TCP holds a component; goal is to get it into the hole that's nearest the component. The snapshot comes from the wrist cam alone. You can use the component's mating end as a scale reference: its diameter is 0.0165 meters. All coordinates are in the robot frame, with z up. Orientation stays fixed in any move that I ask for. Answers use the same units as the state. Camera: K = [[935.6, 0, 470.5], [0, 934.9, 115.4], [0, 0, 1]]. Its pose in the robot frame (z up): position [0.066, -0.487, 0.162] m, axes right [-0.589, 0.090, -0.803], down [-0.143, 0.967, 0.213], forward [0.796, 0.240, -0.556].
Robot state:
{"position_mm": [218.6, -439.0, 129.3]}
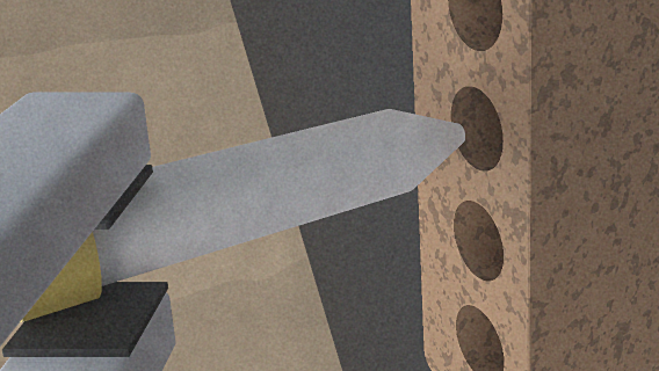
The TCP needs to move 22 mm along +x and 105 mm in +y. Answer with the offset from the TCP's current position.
[22.0, 105.0, 0.0]

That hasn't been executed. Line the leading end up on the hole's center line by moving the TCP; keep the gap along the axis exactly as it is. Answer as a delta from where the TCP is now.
[0.0, 0.0, 0.0]
